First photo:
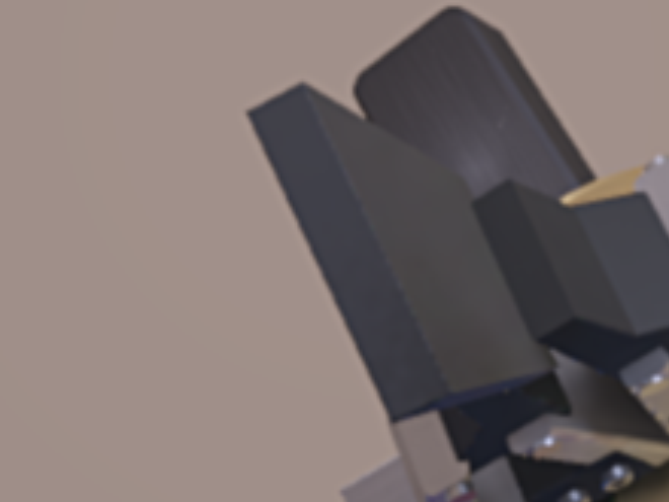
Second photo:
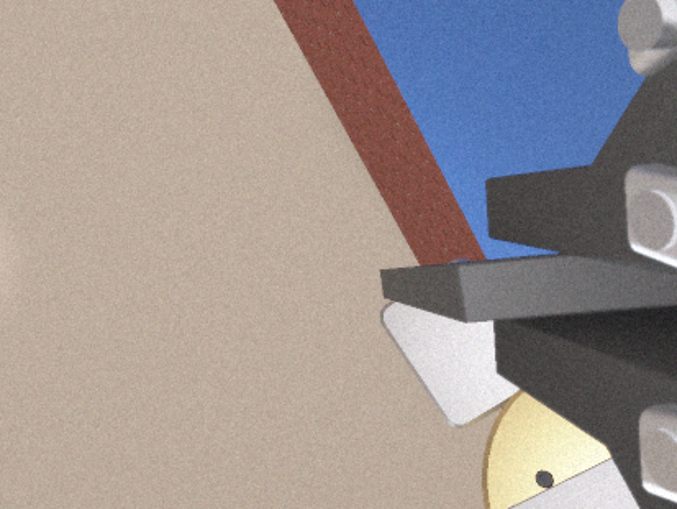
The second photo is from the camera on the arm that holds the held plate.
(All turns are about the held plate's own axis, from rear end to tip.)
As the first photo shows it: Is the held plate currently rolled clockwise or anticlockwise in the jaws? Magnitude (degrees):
4° clockwise
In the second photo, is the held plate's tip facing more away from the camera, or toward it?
Away
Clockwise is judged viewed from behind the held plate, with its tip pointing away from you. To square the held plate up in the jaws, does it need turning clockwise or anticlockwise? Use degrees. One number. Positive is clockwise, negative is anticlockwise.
4
